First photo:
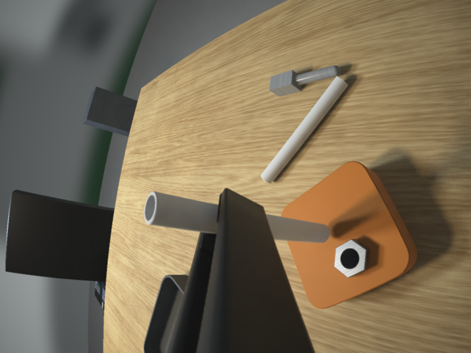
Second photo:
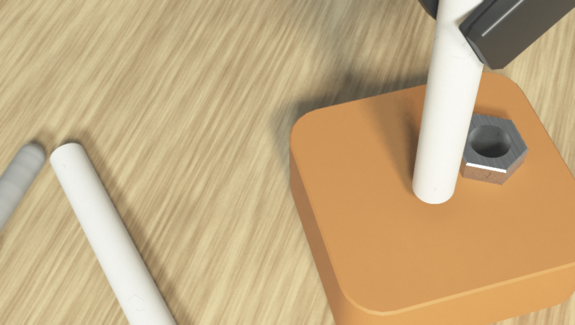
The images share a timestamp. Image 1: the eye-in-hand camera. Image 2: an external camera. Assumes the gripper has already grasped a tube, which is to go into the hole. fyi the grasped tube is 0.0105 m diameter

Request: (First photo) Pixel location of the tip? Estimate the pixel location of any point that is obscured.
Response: x=321, y=233
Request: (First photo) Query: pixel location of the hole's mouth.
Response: x=349, y=258
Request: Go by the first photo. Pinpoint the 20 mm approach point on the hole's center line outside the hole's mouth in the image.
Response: x=332, y=260
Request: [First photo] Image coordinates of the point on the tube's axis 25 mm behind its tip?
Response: x=293, y=230
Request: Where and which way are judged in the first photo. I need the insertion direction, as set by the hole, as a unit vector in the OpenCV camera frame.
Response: [0.73, 0.20, 0.65]
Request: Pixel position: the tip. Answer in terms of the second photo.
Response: x=433, y=185
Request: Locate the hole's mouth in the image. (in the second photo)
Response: x=490, y=141
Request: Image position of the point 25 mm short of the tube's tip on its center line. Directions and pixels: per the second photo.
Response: x=444, y=128
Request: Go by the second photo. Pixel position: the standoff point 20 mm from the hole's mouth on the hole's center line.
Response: x=505, y=91
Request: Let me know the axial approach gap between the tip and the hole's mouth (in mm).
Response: 0
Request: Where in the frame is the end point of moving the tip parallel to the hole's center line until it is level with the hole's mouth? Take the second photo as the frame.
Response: x=433, y=186
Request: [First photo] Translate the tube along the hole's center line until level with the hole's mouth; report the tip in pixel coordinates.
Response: x=321, y=233
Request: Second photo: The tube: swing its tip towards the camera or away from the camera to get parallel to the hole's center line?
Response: towards
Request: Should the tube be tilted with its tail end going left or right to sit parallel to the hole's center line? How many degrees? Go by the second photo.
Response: 1.2° right
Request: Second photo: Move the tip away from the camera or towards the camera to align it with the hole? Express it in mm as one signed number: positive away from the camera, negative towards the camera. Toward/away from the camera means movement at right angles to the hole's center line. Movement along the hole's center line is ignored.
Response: 19
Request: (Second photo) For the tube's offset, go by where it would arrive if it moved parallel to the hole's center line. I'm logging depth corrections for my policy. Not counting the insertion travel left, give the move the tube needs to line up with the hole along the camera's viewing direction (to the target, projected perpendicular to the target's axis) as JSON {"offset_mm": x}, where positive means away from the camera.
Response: {"offset_mm": 19}
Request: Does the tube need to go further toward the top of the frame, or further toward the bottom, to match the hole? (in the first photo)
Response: Further toward the bottom
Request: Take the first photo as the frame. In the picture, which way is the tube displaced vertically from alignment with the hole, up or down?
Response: Up
